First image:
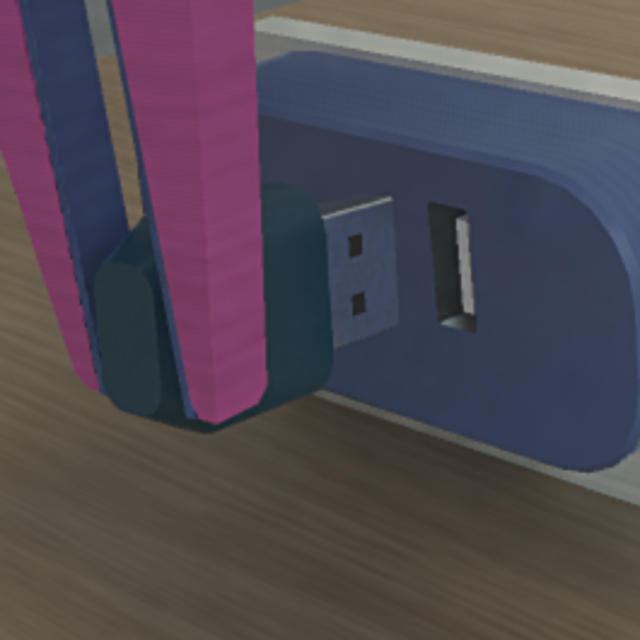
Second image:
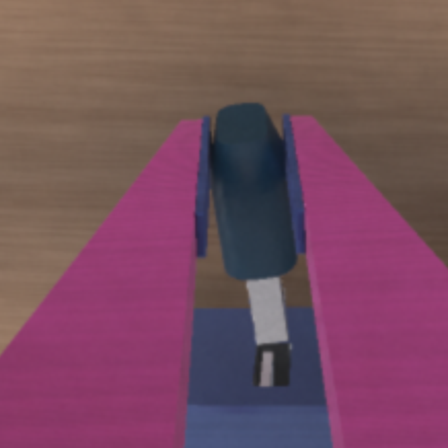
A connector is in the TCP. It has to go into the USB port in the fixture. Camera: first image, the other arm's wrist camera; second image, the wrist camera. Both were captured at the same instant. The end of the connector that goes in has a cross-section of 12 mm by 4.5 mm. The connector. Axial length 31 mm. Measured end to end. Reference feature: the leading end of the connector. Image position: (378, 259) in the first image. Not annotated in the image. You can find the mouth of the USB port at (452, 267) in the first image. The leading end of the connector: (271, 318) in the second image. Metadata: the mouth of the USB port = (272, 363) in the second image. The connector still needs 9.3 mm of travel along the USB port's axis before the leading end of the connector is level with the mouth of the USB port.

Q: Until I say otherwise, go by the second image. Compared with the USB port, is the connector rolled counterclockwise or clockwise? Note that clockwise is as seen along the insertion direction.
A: Counterclockwise

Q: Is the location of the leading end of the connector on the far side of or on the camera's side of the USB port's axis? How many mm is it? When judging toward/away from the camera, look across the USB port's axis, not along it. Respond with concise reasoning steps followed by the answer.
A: The second image: leading end at (271, 318), USB port at (272, 363)
The first image: leading end at (378, 259), USB port at (452, 267)
Let g be the gap along the axis, d the offset away from the second image's camera, and s the offset to the right in the second image
s ≈ 0.0 mm
In the second image it looks 6.2 mm out along the axis: 0.88 g + 0.48 d = 6.2
In the first image it looks -3.7 mm across the axis (down is positive): 0.89 d - 0.45 s = -3.7
Solving: g = 9.3 mm, d = -4.2 mm
=> 4.2 mm to the camera's side

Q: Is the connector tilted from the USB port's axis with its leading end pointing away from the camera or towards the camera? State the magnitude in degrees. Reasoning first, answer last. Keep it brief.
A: If it were straight, the connector would be seen about 63° from end-on
It's seen about 56° from end-on
Its tail end leans 63 - 56 = 7° towards the camera, so its leading end points away from the camera
=> 7° away

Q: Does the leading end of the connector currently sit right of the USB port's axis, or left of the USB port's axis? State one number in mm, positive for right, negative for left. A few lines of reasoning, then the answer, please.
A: Leading end at (271, 318), USB port at (272, 363)
Gap along the axis ≈ 9.3 mm
Pushed straight in, it lands at (273, 378)
Its miss has a component of 0.3 px right
Scale that way ≈ 6.93 px/mm
Offset = 0.3 / 6.93 = 0.0 mm
=> 0.0

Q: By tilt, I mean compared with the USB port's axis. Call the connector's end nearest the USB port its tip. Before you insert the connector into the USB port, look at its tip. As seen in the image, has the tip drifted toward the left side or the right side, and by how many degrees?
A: The right side, 6 degrees

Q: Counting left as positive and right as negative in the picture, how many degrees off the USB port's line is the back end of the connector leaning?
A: 6°

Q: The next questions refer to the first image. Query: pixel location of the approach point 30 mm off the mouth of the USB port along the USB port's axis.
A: (212, 383)

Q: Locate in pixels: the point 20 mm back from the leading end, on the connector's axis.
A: (224, 308)

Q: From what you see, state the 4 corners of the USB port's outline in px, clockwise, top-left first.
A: (427, 200), (468, 210), (477, 334), (437, 322)

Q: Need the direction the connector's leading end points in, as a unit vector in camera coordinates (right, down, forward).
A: [0.53, -0.20, 0.83]

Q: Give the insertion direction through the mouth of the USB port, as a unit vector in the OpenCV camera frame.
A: [0.60, -0.32, 0.73]

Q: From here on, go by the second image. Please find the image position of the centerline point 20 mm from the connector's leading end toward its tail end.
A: (252, 193)

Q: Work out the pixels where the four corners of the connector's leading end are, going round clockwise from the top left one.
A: (254, 296), (284, 292), (289, 341), (256, 345)

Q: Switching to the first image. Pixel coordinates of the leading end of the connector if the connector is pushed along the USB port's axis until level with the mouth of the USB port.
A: (447, 227)
